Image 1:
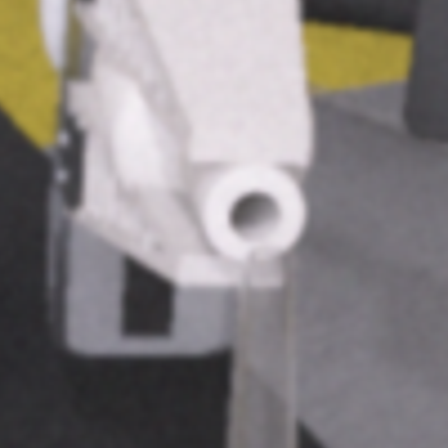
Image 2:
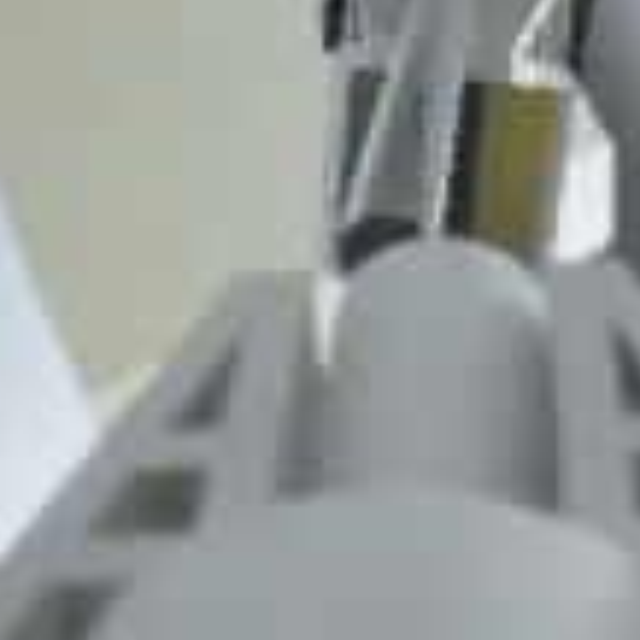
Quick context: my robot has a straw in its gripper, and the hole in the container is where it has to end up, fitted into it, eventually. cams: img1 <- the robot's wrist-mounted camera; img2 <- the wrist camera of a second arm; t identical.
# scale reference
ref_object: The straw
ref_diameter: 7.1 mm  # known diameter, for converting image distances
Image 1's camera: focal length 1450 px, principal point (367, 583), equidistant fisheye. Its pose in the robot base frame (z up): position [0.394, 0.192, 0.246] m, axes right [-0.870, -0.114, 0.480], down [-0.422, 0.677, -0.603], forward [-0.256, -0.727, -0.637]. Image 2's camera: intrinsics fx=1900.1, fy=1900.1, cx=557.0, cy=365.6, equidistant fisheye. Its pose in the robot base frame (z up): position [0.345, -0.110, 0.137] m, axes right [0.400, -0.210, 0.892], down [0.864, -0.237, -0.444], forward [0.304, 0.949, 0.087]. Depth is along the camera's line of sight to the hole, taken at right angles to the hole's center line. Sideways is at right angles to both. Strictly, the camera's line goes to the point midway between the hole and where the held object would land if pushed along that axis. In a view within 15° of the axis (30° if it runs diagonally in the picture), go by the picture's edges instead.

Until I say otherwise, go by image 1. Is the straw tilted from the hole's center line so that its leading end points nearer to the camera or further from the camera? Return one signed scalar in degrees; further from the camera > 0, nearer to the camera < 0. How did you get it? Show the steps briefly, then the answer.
Leading end at (267, 267)
50 mm back along its center line: (262, 426)
If it were straight, that would be at (348, 426)
The difference has a component of 36.1 px nearer to the camera
At about 8.14 px/mm, that's 36.1 / 8.14 = 4.4 mm
Its tail end leans asin(4.4 / 50) = 5° that way, so its leading end points further from the camera
Answer: 5
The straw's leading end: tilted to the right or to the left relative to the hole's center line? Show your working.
Leading end at (267, 267)
50 mm back along its center line: (262, 426)
If it were straight, that would be at (348, 426)
The difference has a component of 75.2 px to the left
At about 9.31 px/mm, that's 75.2 / 9.31 = 8.1 mm
Its tail end leans asin(8.1 / 50) = 9° that way, so its leading end points to the right
Answer: right
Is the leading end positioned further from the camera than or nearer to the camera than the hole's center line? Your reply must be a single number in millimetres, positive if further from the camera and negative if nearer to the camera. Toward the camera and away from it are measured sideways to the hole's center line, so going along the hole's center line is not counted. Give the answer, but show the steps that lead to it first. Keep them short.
Image 1: leading end at (267, 267), hole at (255, 216)
Image 2: leading end at (384, 254), hole at (443, 329)
Let g be the gap along the axis, d the offset away from image 1's camera, and s the offset to the right in image 1
s ≈ -1.8 mm
In image 1 it looks 7.1 mm out along the axis: 0.35 g + 0.94 d + 0.01 s = 7.1
In image 2 it looks 4.9 mm out along the axis: 0.53 g + 0.35 d + 0.77 s = 4.9
Solving: g = 9.1 mm, d = 4.2 mm
Answer: 4.2
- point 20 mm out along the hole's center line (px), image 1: (280, 264)
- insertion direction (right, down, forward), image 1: [-0.23, -0.53, 0.81]
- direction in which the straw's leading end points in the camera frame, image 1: [-0.05, -0.53, 0.84]
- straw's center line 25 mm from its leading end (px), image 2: (407, 156)
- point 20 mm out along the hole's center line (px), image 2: (455, 189)
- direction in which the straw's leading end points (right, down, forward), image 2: [0.01, 0.38, -0.92]
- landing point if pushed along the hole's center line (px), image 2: (375, 321)
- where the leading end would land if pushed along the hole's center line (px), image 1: (256, 246)
